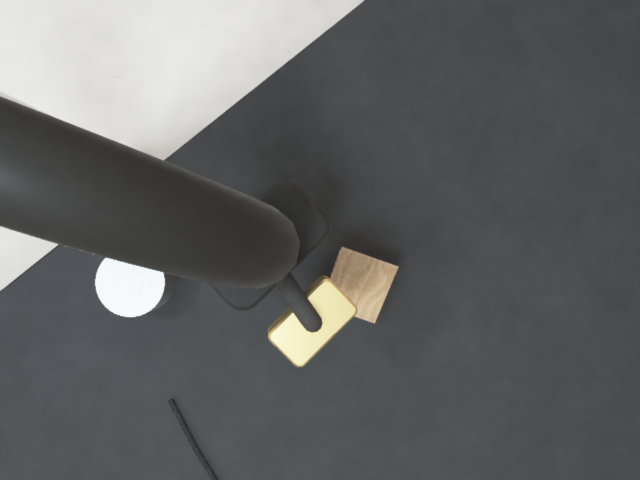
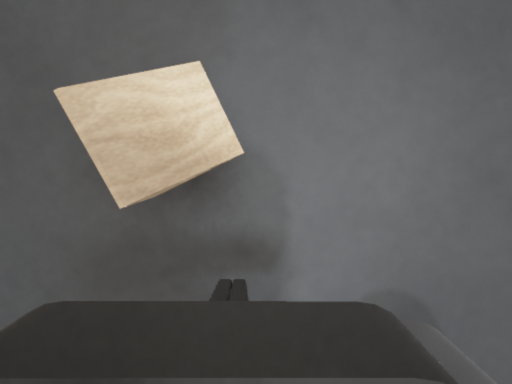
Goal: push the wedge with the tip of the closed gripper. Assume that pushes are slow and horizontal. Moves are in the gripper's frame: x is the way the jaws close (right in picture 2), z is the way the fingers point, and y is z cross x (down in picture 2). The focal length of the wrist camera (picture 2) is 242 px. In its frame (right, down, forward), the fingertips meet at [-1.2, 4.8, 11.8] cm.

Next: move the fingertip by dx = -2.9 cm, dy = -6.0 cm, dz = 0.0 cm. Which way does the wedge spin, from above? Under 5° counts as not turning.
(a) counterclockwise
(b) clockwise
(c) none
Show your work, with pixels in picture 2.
The push goes from [232, 290] to [168, 166].
In picture 2, it goes mostly up.
The center of mass is at [155, 135]. Projected to the push's height, it's at [148, 134].
The push's line passes through the center of mass.
Pushing up, through the center of mass, slides it with almost no turn.
Answer: c
